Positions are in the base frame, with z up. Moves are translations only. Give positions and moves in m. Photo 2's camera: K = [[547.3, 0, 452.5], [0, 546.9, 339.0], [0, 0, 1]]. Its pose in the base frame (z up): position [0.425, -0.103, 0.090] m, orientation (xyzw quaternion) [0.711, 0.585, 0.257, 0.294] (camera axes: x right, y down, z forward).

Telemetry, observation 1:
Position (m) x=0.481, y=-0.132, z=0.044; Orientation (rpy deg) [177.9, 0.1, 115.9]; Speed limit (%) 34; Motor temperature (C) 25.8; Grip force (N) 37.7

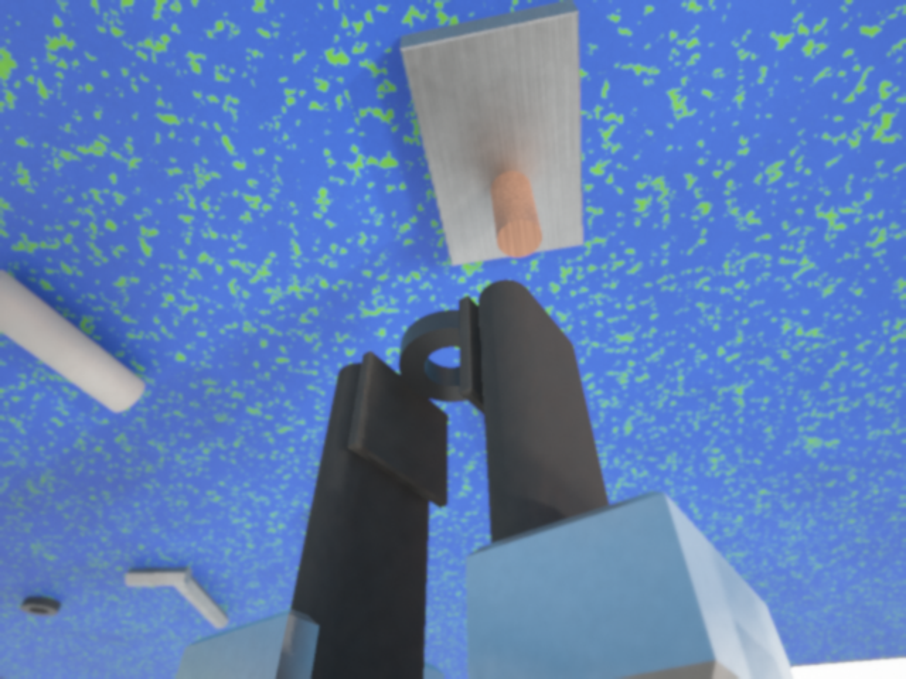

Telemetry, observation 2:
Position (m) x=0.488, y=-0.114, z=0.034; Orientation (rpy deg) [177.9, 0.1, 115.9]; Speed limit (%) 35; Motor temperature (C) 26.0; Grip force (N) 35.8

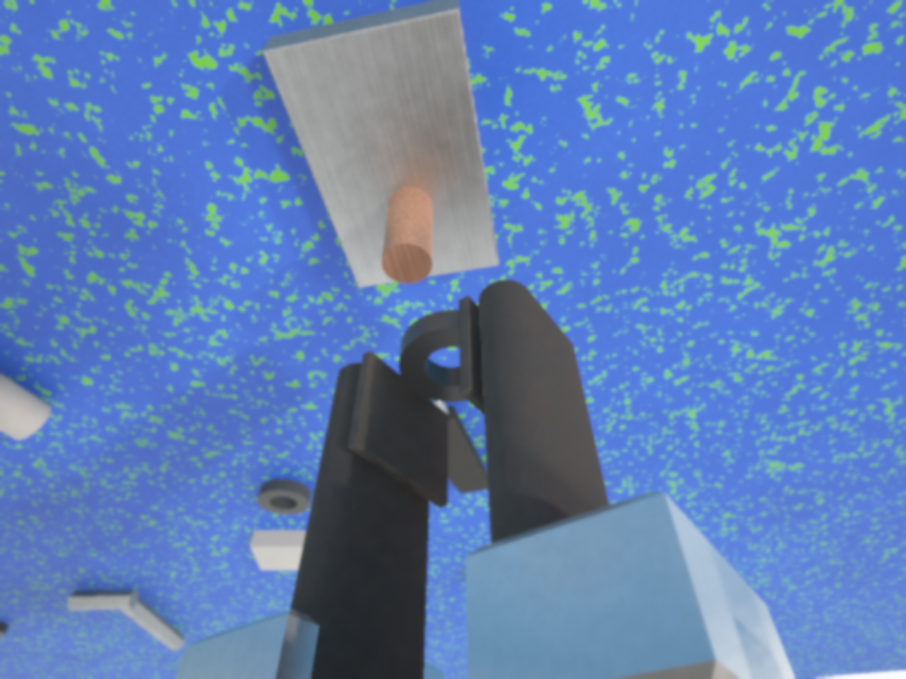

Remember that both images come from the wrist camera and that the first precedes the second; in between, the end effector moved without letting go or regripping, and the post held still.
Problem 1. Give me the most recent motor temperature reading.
26.0 C
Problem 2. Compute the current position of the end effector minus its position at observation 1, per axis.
x=0.007, y=0.018, z=-0.010
